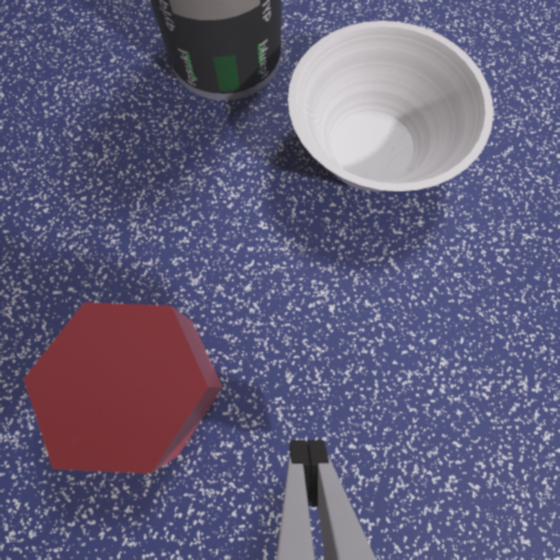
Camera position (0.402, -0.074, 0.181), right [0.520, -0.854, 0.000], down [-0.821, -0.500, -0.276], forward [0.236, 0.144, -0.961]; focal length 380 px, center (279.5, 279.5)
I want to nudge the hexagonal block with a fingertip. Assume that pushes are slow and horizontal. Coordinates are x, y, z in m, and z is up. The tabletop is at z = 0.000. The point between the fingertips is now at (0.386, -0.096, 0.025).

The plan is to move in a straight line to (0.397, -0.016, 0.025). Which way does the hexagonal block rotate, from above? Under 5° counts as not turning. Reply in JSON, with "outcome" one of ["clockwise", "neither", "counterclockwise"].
{"outcome": "counterclockwise"}

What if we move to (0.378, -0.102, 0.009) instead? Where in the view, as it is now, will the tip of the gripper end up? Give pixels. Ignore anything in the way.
(307, 477)

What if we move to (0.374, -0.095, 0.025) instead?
(288, 486)

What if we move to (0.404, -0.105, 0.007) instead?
(343, 424)
